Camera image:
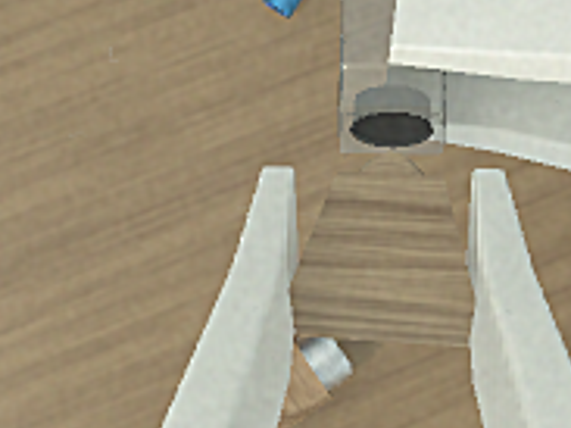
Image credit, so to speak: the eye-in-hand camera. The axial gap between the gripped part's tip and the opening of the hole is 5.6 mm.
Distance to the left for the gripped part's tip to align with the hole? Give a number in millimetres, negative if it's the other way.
+0.1
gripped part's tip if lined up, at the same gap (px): [391, 160]
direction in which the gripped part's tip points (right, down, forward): [0.07, -0.84, 0.54]
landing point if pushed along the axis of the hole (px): [392, 128]
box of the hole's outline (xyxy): [353, 113, 430, 145]
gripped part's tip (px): [392, 159]
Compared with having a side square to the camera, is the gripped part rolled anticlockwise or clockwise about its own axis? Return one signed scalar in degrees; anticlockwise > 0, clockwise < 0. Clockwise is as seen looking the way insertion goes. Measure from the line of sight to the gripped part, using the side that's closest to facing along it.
+1
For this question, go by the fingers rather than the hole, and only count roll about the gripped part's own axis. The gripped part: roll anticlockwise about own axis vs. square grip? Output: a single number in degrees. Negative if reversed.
0
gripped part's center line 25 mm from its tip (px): [382, 308]
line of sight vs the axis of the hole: 55°
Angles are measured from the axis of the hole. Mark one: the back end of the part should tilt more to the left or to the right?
right
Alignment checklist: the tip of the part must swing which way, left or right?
left
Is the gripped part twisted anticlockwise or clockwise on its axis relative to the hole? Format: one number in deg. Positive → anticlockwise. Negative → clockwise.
0
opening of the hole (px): [391, 130]
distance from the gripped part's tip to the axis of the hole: 0.4 mm
